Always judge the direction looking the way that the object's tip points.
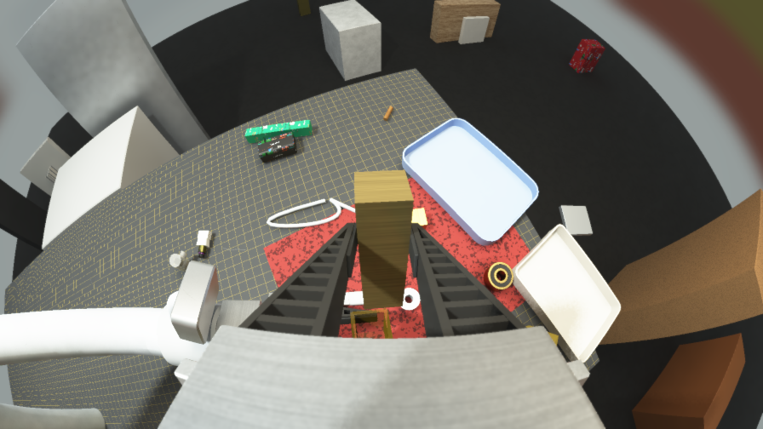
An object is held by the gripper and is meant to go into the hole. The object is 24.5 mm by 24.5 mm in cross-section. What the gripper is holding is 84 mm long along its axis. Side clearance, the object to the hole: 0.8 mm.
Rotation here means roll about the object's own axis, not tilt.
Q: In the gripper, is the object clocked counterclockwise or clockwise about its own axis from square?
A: Counterclockwise

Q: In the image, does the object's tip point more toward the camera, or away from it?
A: Away
